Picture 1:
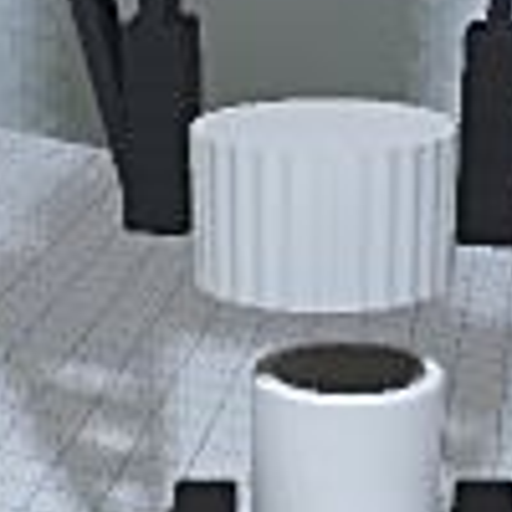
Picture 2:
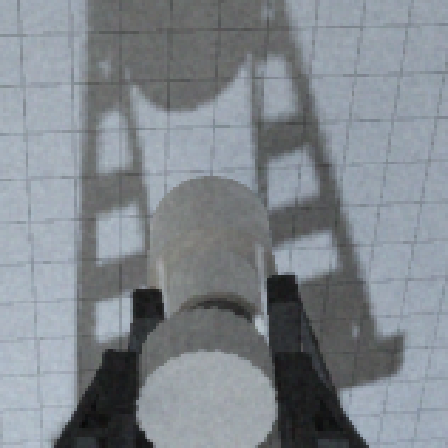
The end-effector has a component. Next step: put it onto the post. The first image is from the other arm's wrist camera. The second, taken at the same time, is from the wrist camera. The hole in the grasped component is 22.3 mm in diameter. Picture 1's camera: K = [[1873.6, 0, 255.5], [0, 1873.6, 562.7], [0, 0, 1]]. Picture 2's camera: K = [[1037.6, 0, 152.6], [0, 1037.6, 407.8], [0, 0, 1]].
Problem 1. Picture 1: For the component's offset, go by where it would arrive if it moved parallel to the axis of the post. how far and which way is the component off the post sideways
2.7 mm left
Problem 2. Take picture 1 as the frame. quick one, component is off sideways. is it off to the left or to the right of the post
to the left
